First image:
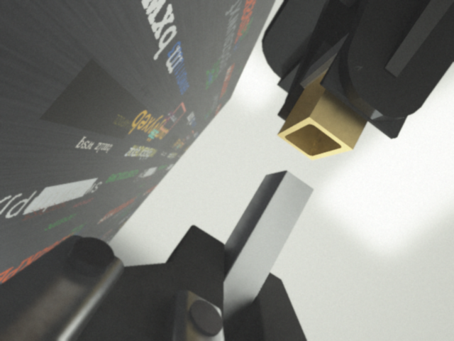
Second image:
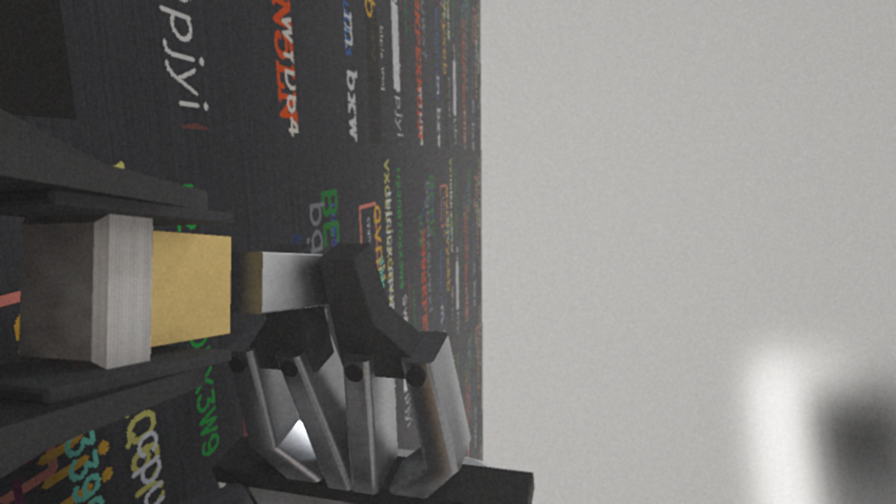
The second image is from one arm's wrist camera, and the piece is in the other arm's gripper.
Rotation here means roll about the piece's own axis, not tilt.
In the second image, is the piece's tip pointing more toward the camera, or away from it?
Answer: Toward

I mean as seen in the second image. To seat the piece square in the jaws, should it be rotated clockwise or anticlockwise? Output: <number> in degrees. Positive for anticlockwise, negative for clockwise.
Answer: 0.0
